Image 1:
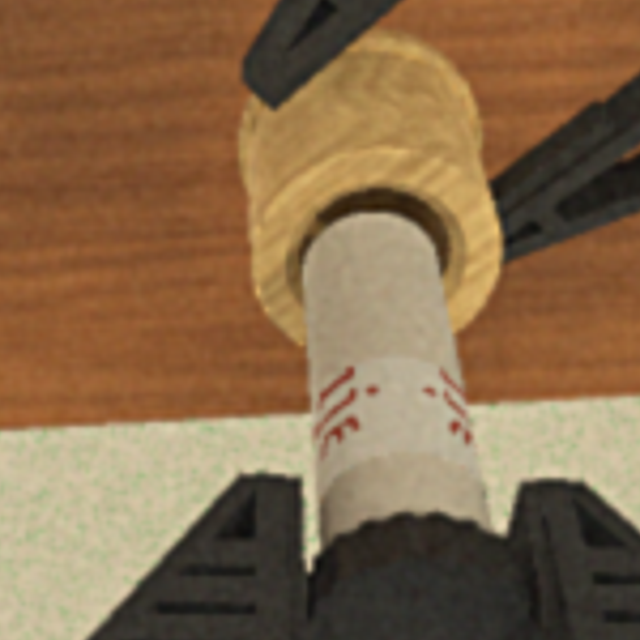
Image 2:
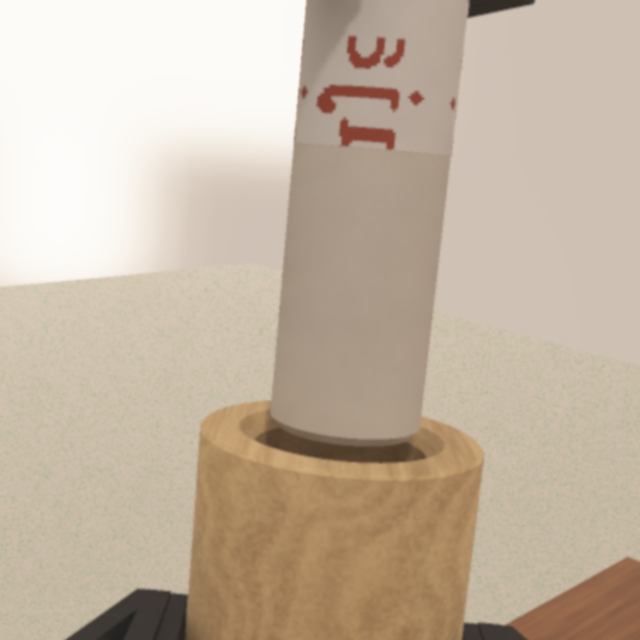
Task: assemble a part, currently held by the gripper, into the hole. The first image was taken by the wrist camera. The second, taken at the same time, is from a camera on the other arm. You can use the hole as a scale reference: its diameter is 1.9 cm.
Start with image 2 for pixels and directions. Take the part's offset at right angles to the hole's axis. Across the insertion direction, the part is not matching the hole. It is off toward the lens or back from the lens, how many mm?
Back from the lens, 0.8 mm.

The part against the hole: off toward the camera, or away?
away
